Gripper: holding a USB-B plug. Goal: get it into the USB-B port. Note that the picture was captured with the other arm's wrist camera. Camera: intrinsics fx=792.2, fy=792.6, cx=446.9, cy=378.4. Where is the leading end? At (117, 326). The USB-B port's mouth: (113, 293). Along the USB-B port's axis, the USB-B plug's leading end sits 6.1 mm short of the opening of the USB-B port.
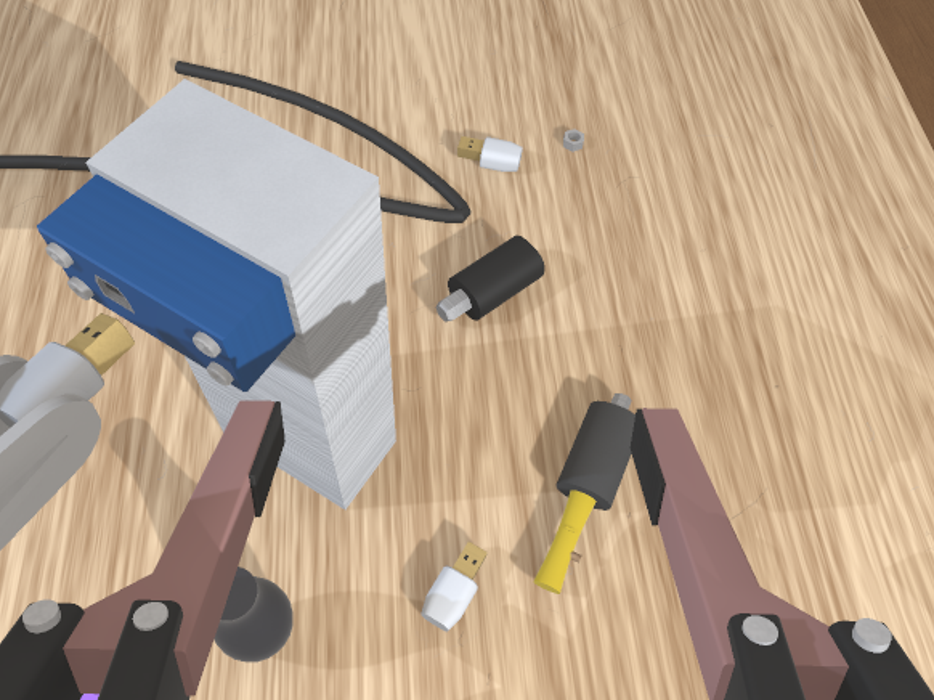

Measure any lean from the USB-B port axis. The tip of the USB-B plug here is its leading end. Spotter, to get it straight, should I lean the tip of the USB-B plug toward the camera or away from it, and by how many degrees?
Toward the camera, 5.6°

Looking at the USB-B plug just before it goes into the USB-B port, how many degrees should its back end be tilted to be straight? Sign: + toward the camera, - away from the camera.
-5.6°

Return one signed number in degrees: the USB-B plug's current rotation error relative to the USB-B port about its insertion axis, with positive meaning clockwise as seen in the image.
-14.4

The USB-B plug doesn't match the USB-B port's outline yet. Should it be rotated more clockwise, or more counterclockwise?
It should be rotated more clockwise.

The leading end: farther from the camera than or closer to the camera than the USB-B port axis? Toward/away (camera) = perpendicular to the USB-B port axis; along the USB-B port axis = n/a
Closer

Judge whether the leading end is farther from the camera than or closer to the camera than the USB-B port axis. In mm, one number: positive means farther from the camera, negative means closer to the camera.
-3.1
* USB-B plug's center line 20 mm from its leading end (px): (51, 388)
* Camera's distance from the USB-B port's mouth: 20.2 cm
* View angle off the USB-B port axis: 75.2°
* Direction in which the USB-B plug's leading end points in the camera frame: [0.50, -0.70, 0.51]
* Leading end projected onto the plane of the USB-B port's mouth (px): (135, 308)
